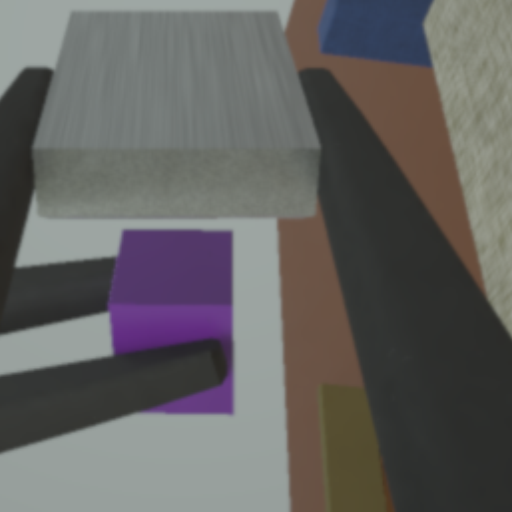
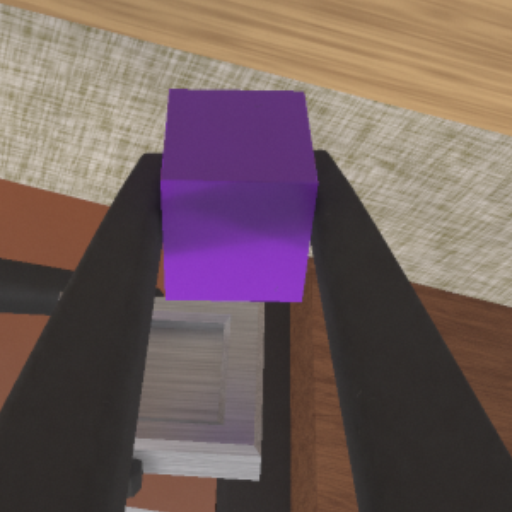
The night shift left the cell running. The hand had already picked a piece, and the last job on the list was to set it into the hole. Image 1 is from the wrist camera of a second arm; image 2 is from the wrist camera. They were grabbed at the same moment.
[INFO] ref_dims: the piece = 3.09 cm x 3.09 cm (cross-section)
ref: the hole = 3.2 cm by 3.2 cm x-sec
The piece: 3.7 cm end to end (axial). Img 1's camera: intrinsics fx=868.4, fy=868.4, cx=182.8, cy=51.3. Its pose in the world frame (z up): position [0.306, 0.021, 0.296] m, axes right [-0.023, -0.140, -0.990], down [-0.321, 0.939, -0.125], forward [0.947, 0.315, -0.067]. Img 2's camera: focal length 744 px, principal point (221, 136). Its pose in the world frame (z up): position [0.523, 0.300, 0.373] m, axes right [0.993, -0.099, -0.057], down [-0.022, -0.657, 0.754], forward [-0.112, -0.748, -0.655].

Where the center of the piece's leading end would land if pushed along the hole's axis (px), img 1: (174, 87)
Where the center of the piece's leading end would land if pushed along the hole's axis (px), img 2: (230, 367)
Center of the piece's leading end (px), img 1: (174, 264)
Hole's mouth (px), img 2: (166, 362)
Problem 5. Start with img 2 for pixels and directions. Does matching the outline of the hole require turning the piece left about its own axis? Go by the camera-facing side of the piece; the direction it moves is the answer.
Yes
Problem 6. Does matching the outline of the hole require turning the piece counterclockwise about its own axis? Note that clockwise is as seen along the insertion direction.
No
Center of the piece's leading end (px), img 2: (232, 250)
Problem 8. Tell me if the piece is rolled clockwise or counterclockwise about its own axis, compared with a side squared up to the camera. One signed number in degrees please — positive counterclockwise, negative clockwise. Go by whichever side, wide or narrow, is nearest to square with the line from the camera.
3
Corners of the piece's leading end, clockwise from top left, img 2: (172, 204), (291, 206), (301, 302), (165, 300)
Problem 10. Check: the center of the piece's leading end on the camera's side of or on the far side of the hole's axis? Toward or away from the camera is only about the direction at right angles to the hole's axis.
Camera's side
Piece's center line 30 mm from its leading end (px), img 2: (236, 157)
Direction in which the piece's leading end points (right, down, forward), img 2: [-0.02, 0.77, 0.63]
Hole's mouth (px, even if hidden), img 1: (176, 125)
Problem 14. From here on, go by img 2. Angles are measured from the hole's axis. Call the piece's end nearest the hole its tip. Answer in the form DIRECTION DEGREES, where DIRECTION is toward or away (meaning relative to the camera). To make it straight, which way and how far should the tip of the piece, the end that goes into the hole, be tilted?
away 2
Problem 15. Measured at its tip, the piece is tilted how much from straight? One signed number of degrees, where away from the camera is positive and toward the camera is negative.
-2°
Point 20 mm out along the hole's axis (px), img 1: (175, 202)
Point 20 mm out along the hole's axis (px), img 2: (162, 322)
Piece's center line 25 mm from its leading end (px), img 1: (177, 337)
